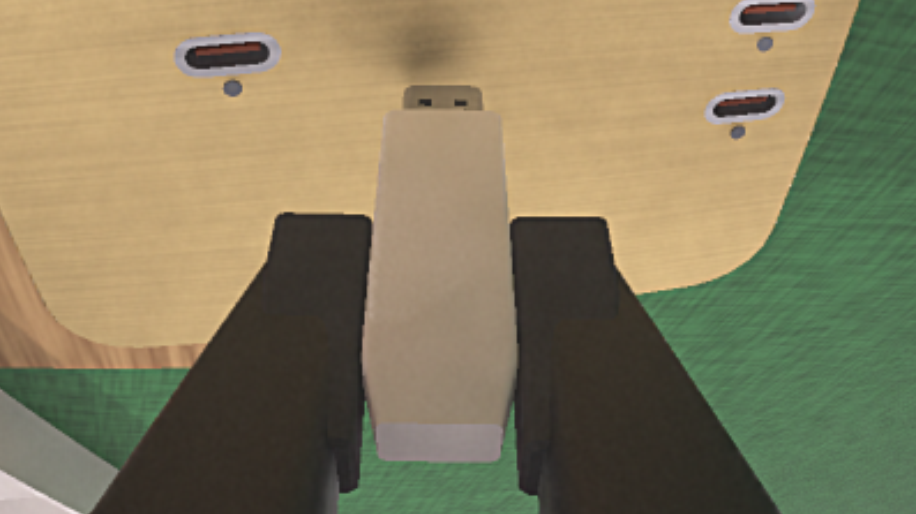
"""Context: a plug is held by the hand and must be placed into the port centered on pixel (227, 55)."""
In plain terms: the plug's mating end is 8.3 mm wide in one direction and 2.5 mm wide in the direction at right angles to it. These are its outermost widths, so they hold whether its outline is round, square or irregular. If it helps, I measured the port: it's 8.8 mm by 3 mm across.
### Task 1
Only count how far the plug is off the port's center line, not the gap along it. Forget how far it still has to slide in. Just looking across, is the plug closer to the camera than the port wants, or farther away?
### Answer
farther away

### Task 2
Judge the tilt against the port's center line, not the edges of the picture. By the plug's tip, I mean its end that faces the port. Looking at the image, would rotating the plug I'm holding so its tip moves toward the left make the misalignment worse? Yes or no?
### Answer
No

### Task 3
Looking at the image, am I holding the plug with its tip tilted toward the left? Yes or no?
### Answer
No

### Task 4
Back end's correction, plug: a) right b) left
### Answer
a

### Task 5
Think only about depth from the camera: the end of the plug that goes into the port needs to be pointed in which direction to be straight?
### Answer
Toward the camera

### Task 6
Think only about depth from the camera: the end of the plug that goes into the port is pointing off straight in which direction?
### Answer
Away from the camera

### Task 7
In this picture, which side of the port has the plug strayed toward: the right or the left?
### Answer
It has strayed toward the right.

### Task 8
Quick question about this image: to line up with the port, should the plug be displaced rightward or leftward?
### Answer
It should be displaced leftward.
